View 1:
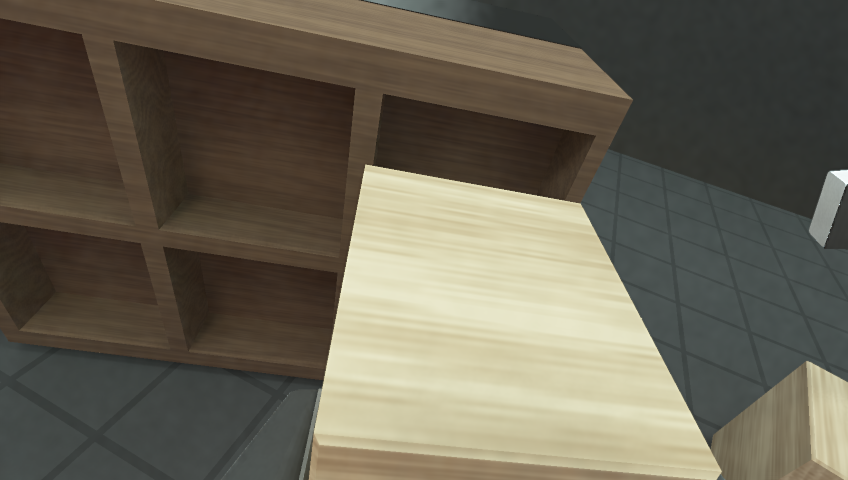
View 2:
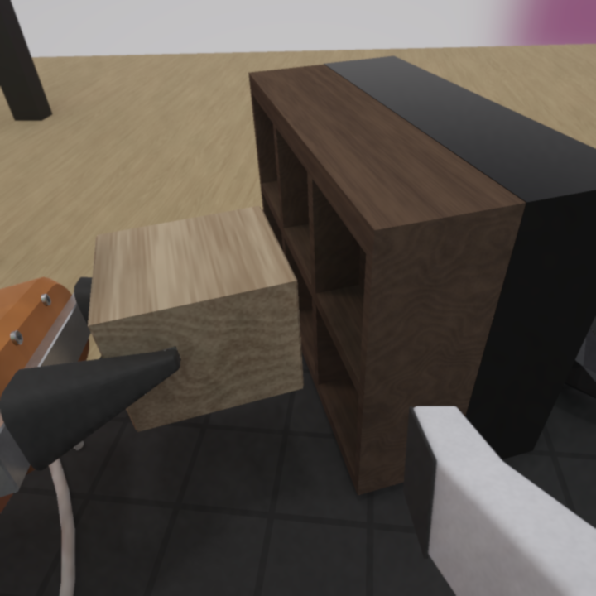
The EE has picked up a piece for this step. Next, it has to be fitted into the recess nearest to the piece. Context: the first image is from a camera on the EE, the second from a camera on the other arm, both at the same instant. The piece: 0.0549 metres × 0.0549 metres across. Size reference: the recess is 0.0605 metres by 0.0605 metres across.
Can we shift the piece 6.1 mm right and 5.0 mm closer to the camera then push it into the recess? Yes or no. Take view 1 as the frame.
Yes. It's already straight, so go ahead.
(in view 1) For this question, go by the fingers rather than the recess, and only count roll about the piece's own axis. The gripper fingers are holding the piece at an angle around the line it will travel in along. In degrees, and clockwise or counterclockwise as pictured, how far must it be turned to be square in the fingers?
16 degrees, counterclockwise
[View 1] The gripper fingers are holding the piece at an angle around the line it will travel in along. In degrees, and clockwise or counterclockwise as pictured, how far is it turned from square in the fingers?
16 degrees, clockwise
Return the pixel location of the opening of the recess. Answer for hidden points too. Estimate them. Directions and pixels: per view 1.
(464, 205)
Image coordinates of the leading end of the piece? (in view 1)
(448, 263)
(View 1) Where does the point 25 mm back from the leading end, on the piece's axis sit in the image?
(454, 333)
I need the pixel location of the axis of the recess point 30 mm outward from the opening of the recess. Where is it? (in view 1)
(471, 269)
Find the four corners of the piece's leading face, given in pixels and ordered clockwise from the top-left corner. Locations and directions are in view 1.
(368, 166), (574, 203), (506, 333), (346, 312)
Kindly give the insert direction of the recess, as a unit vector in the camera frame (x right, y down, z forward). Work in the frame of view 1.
[0.02, -0.62, 0.78]
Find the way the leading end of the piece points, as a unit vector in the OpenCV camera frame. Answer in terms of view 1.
[-0.01, -0.63, 0.78]
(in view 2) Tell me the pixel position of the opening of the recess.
(335, 278)
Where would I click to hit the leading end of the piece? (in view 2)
(282, 295)
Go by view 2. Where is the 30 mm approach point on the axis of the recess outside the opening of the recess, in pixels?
(262, 292)
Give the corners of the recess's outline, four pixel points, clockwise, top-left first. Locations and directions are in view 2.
(312, 178), (366, 254), (359, 383), (315, 293)
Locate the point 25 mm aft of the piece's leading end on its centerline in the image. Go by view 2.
(222, 308)
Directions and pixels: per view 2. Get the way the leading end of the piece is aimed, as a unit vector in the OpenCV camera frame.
[0.96, -0.21, 0.19]
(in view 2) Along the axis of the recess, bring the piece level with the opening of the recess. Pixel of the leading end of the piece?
(331, 285)
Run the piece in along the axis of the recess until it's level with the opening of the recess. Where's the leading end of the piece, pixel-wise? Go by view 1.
(446, 219)
